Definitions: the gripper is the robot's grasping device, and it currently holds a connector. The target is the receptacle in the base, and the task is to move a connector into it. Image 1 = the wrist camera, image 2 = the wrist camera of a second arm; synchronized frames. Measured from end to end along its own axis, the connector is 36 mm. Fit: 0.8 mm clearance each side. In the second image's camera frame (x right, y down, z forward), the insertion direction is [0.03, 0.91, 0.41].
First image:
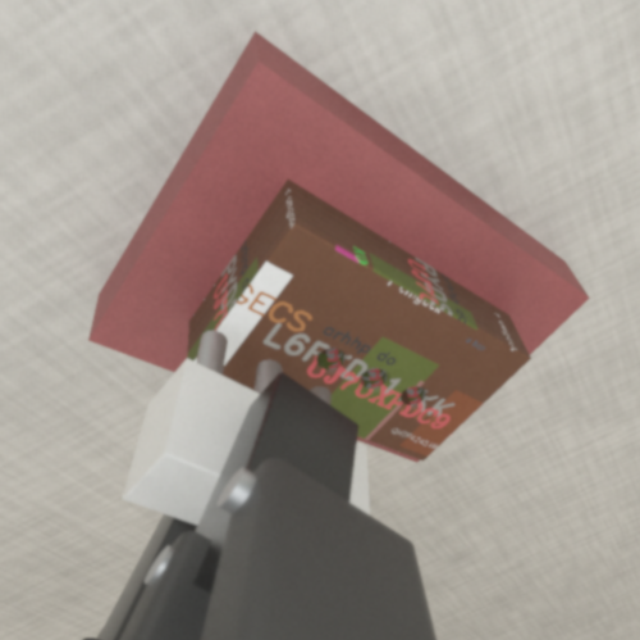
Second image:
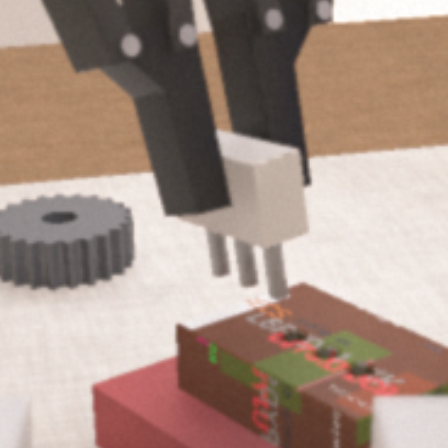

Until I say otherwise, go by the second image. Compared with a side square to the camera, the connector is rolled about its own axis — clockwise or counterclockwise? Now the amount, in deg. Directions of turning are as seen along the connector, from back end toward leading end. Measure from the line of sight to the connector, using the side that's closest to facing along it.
counterclockwise, 33 deg
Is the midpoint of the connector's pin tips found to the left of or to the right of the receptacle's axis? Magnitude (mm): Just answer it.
left, 18 mm
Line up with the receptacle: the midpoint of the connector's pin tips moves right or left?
right
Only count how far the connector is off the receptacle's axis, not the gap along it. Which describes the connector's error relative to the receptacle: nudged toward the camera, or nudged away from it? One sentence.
It's nudged away from the camera.
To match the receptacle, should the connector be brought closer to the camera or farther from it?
Closer
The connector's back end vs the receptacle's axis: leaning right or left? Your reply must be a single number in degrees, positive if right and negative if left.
-7
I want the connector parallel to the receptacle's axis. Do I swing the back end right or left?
right
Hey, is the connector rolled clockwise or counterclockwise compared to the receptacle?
clockwise
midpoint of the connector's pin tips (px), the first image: [269, 368]
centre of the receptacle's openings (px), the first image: [374, 380]
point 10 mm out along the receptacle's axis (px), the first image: [381, 411]
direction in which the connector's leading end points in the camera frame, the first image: [-0.12, -0.70, 0.71]
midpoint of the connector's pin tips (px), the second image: [249, 284]
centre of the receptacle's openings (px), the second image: [326, 351]
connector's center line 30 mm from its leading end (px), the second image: [233, 167]
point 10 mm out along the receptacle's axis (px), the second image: [326, 312]
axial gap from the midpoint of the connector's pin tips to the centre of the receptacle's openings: 9 mm
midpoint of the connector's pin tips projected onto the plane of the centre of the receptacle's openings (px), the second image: [250, 318]
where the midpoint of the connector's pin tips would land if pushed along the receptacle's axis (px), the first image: [267, 339]
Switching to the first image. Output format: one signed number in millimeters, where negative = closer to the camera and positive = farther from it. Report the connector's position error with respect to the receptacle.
-16
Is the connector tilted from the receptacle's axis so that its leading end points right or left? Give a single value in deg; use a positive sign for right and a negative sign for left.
+7
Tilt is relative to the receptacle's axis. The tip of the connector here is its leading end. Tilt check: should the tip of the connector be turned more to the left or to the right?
left
